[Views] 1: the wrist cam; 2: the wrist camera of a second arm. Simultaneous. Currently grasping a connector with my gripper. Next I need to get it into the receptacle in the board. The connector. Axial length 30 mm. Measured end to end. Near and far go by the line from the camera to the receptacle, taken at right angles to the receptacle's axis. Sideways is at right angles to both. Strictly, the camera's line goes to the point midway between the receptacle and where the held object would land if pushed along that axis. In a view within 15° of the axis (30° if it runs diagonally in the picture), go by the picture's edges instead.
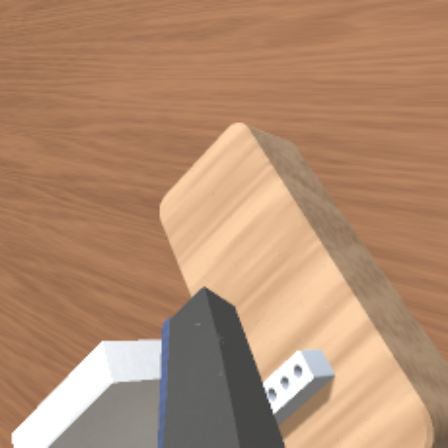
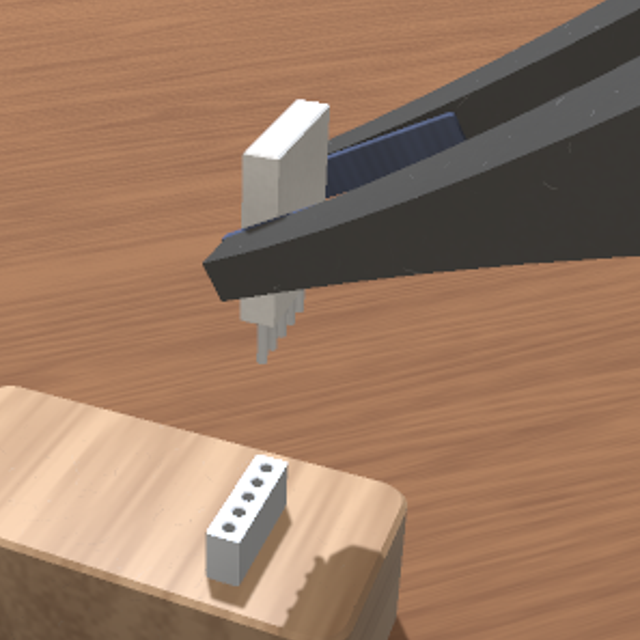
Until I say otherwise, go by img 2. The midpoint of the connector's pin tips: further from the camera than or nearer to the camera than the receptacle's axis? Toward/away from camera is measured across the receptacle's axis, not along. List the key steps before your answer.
Img 2: tip at (281, 335), receptacle at (248, 496)
Img 1: tip at (219, 391), receptacle at (271, 394)
Let g be the gap along the axis, d the offset away from img 2's camera, and s the offset to the right in img 2
s ≈ 3.8 mm
In img 2 it looks 21.2 mm out along the axis: 0.78 g + 0.63 d - 0.01 s = 21.2
In img 1 it looks 7.7 mm out along the axis: 0.58 g - 0.59 d - 0.56 s = 7.7
Solving: g = 22.7 mm, d = 5.6 mm
So: Further

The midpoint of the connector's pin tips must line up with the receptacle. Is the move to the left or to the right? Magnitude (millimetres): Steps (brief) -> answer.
Tip at (281, 335), receptacle at (248, 496)
Gap along the axis ≈ 22.6 mm
Pushed straight in, it lands at (276, 471)
Its miss has a component of 27.2 px to the right
Scale that way ≈ 7.2 px/mm
Offset = 27.2 / 7.2 = 3.8 mm
So: 3.8 mm left

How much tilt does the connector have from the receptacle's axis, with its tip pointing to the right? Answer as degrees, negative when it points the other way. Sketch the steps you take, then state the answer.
Tip at (281, 335)
20 mm back along its center line: (285, 198)
If it were straight, that would be at (285, 198)
The difference has a component of 0.0 px to the left
At about 8.03 px/mm, that's 0.0 / 8.03 = 0.0 mm
Its tail end leans asin(0.0 / 20) = 0° that way
So: 0
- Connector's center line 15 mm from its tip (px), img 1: (148, 399)
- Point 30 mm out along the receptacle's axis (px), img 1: (153, 410)
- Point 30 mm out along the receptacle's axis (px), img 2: (252, 308)
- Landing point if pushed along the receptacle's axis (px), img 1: (301, 381)
